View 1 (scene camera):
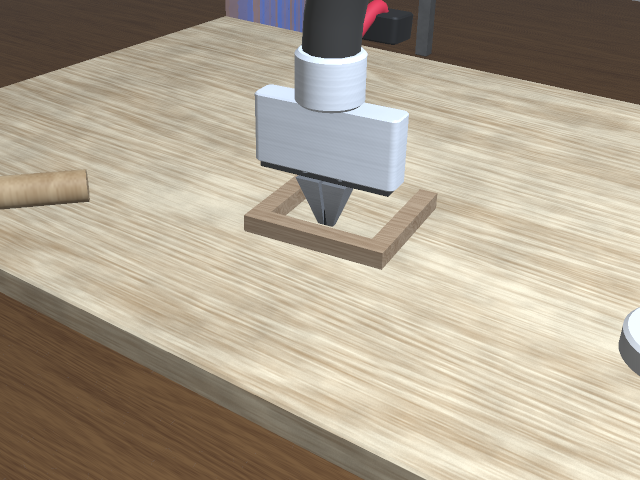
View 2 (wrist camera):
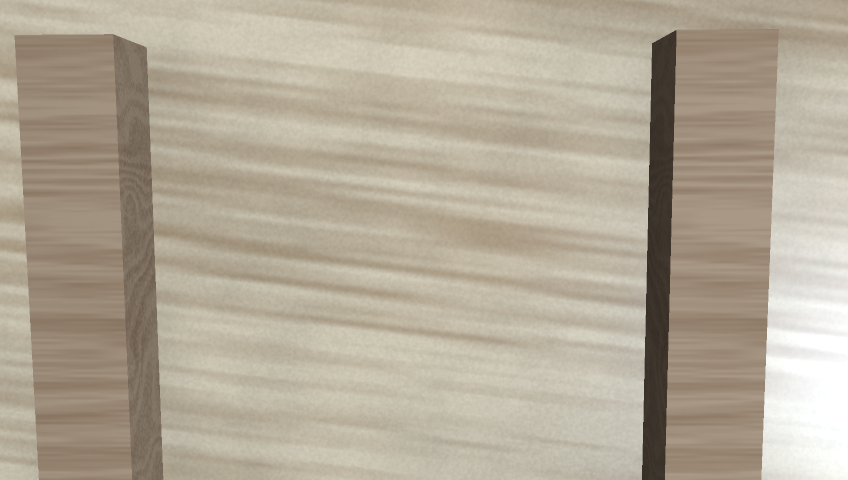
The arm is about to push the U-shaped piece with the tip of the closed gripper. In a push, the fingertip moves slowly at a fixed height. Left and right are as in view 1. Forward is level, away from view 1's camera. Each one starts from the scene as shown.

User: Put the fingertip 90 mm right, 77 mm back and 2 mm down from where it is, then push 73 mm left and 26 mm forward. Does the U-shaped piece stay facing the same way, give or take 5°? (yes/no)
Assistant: no

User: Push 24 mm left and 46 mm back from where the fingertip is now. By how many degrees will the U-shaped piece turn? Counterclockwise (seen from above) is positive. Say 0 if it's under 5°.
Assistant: 0

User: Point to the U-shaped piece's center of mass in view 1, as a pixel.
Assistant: [335, 218]

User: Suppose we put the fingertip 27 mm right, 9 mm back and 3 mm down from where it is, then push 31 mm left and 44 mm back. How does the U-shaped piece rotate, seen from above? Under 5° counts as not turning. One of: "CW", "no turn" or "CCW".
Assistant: CW

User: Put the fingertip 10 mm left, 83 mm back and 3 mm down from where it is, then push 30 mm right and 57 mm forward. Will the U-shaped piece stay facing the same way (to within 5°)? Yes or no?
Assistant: No

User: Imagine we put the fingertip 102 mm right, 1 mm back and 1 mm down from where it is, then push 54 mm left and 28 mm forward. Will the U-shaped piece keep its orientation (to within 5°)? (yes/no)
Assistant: no

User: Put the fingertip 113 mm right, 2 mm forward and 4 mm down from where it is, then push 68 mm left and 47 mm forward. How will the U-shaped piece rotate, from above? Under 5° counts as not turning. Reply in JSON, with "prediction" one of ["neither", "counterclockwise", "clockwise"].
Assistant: {"prediction": "counterclockwise"}

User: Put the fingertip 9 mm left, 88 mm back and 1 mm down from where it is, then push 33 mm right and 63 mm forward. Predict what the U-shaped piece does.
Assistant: It slides, and turns counterclockwise by about 10° (seen from above).

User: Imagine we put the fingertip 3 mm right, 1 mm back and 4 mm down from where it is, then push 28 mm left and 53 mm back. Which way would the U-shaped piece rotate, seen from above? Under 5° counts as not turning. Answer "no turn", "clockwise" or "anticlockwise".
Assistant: no turn

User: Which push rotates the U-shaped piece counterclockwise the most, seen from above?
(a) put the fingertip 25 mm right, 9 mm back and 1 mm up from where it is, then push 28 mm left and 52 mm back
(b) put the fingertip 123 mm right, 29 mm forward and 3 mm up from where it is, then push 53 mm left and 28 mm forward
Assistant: (b)
